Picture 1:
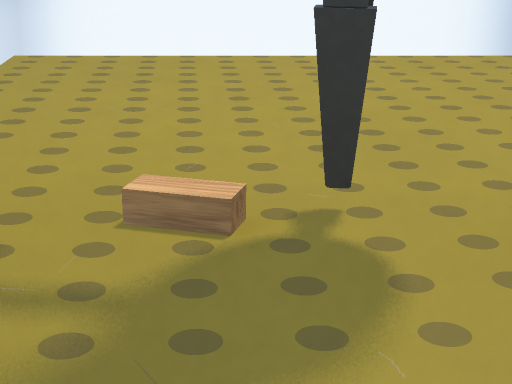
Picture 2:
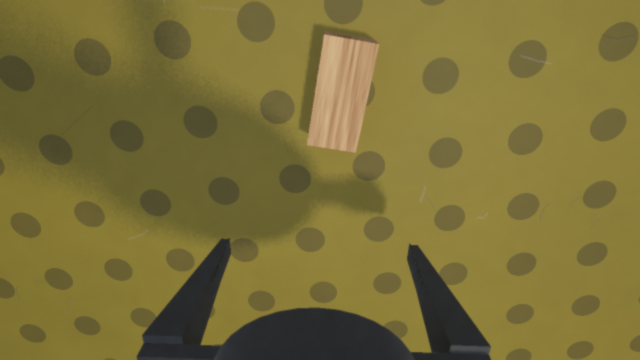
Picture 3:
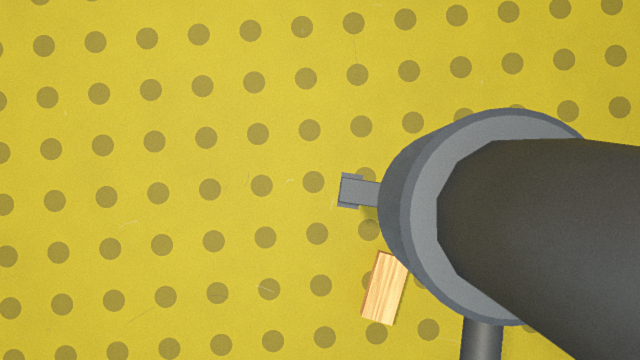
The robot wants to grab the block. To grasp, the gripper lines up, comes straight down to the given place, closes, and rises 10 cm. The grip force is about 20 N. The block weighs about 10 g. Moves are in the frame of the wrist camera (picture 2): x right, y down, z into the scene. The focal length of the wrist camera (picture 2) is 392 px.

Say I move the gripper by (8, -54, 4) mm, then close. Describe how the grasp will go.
It's held firmly, and lifts cleanly.
